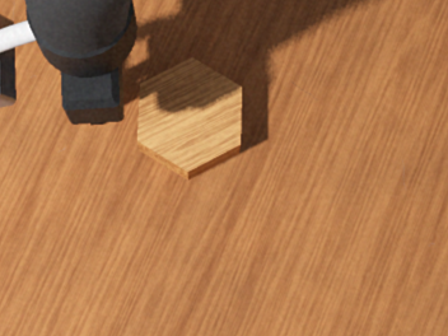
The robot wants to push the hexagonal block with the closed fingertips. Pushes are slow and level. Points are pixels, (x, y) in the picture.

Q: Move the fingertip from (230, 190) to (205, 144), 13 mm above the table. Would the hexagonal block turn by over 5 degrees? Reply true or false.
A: false
